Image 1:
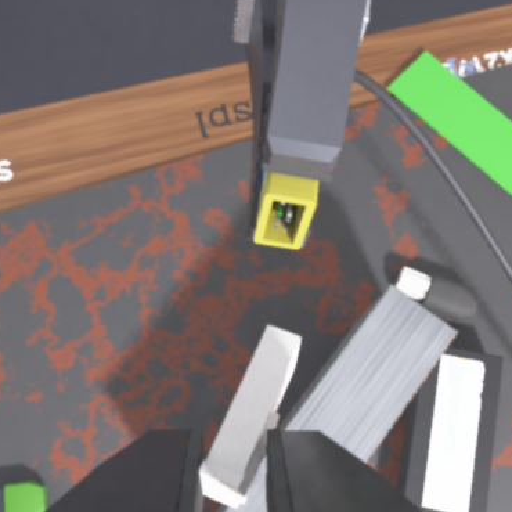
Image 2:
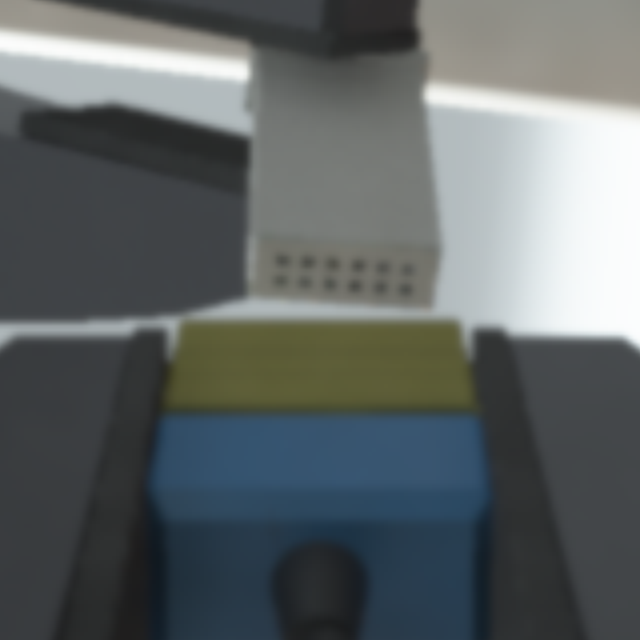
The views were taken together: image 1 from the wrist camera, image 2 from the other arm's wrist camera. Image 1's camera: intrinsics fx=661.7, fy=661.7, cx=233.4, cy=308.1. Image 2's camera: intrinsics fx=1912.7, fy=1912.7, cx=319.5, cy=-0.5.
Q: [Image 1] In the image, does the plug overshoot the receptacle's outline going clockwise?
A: No.
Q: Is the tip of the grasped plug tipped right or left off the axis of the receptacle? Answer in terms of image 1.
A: right
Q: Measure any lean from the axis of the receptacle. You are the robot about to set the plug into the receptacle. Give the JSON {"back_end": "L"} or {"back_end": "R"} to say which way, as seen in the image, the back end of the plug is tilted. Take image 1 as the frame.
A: {"back_end": "L"}
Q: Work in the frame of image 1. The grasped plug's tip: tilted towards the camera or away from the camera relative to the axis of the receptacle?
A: away
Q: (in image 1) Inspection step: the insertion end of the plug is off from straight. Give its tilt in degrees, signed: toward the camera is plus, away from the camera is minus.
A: -3°
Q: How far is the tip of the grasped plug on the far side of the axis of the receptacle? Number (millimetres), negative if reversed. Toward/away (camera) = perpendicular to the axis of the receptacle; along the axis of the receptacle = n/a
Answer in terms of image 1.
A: 2.2
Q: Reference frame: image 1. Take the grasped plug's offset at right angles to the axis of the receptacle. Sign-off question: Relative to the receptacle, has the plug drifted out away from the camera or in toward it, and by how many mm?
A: Out away from the camera, 2.2 mm
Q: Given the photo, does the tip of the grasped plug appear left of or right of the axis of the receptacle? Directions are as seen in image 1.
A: right
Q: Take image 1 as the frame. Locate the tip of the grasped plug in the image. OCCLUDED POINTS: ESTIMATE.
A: [281, 347]
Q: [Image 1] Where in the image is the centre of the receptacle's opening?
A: [283, 223]
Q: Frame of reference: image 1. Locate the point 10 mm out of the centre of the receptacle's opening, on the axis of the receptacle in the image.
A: [278, 265]
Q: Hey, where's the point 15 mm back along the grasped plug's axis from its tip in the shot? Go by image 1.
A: [251, 415]
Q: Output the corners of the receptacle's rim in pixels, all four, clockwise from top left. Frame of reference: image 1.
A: [272, 199], [307, 205], [293, 244], [262, 239]
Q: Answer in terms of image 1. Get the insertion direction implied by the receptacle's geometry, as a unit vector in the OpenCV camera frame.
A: [0.13, -0.89, 0.43]
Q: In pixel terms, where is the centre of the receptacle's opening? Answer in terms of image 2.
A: [320, 389]
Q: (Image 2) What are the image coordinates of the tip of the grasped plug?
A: [344, 275]
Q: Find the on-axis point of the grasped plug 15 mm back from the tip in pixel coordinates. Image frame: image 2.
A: [340, 167]
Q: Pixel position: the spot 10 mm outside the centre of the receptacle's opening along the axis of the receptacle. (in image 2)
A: [320, 328]
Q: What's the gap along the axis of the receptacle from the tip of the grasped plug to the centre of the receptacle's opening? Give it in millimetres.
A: 26.7 mm
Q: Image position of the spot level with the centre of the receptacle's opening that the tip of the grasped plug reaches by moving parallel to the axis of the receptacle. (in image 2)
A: [349, 428]
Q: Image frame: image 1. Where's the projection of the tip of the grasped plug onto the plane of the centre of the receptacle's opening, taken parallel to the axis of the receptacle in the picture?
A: [294, 230]
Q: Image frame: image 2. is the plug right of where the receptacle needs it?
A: yes
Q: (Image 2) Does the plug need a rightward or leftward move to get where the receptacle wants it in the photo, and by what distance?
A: Leftward, 1.9 mm
